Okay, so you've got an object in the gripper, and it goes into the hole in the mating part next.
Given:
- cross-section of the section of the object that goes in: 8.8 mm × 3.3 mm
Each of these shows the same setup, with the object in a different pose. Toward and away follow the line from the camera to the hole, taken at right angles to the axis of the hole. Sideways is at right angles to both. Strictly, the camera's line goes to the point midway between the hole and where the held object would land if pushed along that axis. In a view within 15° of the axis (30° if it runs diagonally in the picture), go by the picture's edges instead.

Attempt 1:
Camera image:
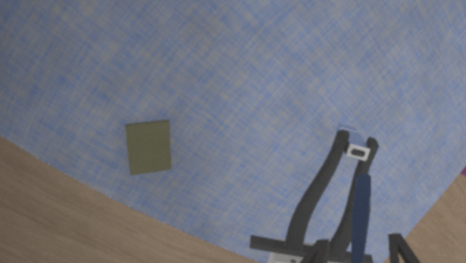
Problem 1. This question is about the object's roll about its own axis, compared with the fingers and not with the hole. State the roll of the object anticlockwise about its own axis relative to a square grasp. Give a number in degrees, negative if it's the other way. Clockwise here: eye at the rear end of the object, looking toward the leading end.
0

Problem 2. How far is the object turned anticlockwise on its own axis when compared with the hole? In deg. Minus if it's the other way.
25

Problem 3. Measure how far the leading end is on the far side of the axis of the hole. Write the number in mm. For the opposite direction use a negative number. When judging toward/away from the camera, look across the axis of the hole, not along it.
3

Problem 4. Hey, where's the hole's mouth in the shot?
(358, 152)

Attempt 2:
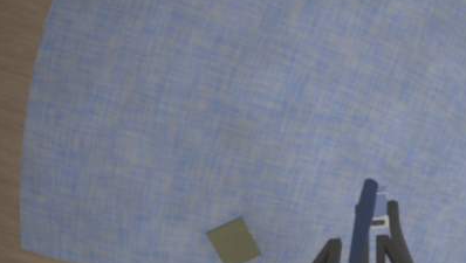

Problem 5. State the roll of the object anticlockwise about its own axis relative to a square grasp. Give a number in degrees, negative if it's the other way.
-24

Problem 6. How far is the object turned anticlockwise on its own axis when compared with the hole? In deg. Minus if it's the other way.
-24

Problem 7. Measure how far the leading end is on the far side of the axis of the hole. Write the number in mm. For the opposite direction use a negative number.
-33

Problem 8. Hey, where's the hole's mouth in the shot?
(377, 222)

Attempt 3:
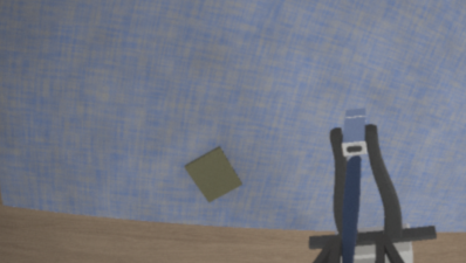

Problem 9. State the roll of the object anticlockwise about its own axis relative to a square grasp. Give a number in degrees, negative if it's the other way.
19

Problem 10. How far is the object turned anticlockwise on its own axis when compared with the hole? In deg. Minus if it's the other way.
19

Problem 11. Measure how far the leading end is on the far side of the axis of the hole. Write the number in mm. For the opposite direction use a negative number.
0

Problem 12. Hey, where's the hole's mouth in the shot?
(354, 149)

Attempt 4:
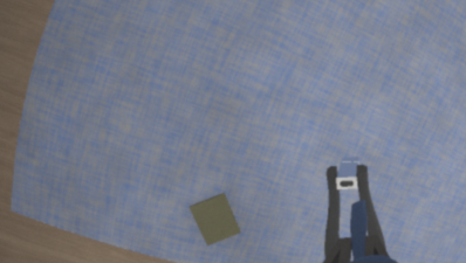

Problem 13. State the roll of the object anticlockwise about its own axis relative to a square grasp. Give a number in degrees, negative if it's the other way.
15

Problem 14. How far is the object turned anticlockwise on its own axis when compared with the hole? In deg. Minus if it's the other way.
18

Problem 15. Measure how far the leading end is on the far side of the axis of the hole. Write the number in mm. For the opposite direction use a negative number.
-2

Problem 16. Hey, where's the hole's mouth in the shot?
(346, 183)

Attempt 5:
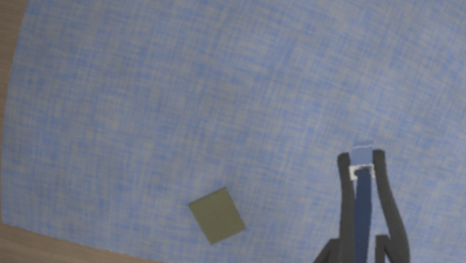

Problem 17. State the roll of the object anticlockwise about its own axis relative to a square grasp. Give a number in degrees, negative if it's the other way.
-26

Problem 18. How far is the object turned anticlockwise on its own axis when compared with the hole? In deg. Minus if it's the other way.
-26

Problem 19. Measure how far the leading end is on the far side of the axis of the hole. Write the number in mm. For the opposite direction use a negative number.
0

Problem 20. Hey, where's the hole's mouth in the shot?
(361, 172)

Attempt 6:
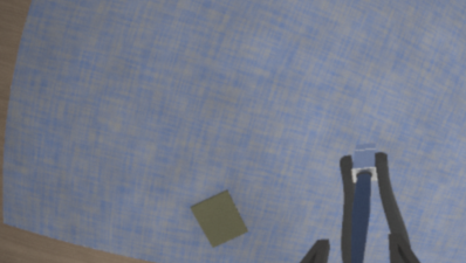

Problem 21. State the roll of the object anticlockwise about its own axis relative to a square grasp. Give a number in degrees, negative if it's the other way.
0

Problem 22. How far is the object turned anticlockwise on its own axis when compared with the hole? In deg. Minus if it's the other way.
0

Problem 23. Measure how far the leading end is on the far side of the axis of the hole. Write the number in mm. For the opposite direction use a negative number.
0

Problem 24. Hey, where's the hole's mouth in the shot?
(364, 175)
